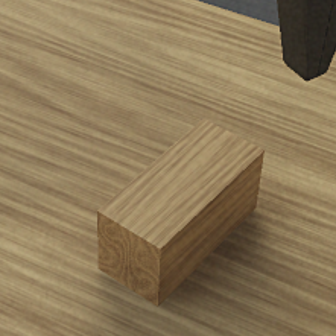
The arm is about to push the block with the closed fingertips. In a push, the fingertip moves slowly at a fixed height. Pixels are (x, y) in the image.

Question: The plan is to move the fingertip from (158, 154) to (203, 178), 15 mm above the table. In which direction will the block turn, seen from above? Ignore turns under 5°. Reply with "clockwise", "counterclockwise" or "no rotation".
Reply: clockwise

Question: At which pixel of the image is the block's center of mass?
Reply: (181, 209)
